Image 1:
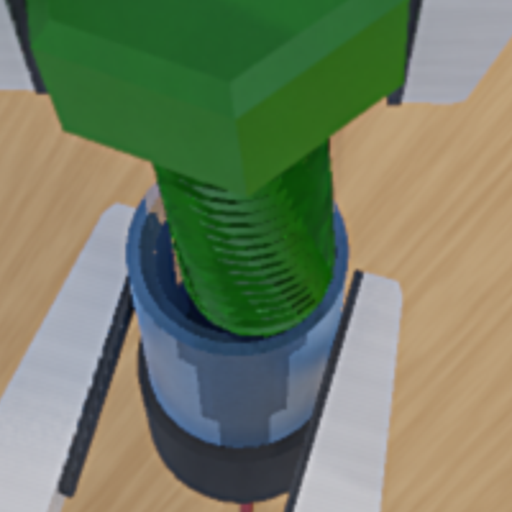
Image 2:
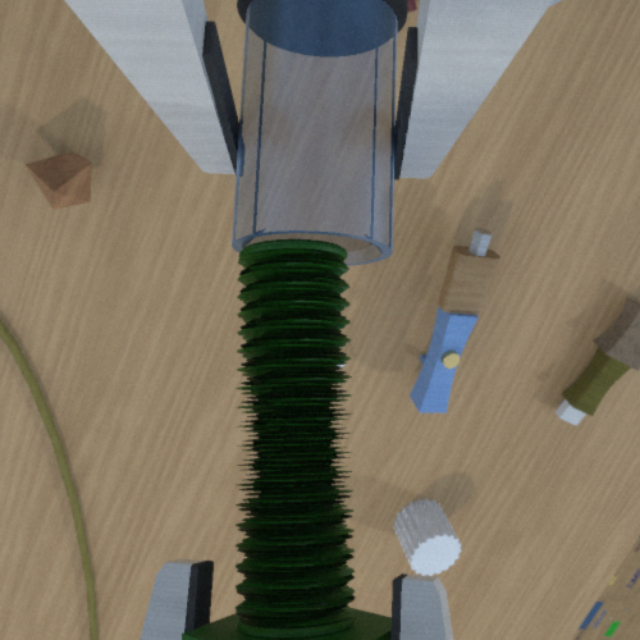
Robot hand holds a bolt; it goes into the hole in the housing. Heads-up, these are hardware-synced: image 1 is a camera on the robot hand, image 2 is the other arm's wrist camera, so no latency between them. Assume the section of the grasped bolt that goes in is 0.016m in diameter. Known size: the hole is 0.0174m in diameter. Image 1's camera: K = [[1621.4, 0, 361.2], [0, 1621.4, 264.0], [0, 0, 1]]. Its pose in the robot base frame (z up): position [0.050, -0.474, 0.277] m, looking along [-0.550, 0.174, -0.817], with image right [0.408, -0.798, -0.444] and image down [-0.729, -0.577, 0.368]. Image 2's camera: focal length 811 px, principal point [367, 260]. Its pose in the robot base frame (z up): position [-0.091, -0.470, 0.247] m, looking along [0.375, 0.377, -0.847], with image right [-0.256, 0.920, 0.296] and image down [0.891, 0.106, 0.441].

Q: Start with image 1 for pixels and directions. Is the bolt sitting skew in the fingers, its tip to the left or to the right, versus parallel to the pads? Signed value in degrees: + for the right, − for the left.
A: 3
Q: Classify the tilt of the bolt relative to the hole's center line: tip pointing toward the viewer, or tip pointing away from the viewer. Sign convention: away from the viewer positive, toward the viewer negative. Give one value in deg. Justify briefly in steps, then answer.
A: If it were straight, the bolt would be seen about 21° from end-on
It's seen about 22° from end-on
Its rear end leans 22 - 21 = 1° away from the viewer, so its tip points toward the viewer
=> -1
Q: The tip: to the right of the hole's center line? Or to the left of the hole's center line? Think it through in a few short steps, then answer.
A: Tip at [258, 266], hole at [237, 250]
Gap along the axis ≈ 0.5 mm
Pushed straight in, it lands at [258, 267]
Its miss has a component of 20.5 px to the right
Scale that way ≈ 9.71 px/mm
Offset = 20.5 / 9.71 = 2.1 mm
=> right
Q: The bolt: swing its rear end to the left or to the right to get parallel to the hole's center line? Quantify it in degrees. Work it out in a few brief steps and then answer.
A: Tip at [258, 266]
50 mm back along its center line: [221, 20]
If it were straight, that would be at [258, 22]
The difference has a component of 36.7 px to the left
At about 13.54 px/mm, that's 36.7 / 13.54 = 2.7 mm
Its rear end leans asin(2.7 / 50) = 3° that way, so its tip points to the right
=> 3 deg right
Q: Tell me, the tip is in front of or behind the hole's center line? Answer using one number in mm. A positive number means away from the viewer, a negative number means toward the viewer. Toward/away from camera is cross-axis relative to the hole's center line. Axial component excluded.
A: -2.0
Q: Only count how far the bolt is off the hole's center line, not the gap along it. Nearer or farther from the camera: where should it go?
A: farther
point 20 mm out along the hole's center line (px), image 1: [235, 169]
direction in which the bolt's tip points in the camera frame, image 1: [0.00, 0.36, 0.93]
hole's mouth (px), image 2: [312, 250]
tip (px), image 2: [293, 251]
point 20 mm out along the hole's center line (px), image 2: [306, 390]
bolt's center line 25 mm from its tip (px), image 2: [294, 430]
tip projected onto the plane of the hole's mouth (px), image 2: [293, 247]
